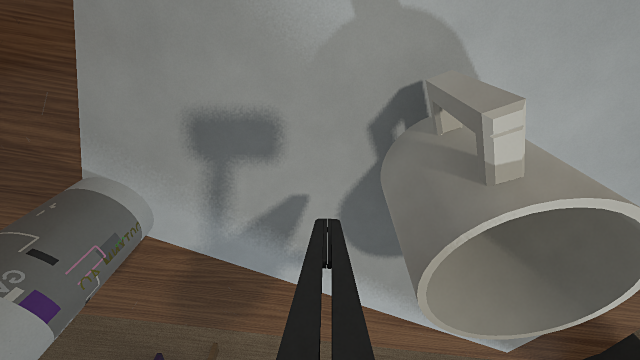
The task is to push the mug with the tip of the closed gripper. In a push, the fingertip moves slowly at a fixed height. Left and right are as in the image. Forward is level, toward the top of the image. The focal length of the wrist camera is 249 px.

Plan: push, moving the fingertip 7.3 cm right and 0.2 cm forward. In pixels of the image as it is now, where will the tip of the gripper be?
(482, 223)

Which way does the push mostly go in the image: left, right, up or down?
right

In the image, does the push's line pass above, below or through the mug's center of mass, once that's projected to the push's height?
Through it

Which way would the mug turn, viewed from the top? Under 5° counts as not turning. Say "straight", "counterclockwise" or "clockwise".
straight
